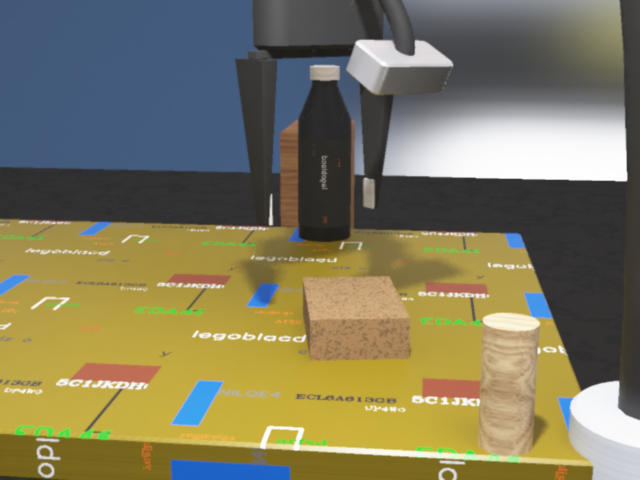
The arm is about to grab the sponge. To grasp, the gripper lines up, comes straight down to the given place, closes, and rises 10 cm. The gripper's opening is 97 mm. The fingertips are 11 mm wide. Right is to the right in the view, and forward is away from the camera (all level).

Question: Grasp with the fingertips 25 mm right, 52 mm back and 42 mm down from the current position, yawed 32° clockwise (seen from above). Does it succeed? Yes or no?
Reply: No
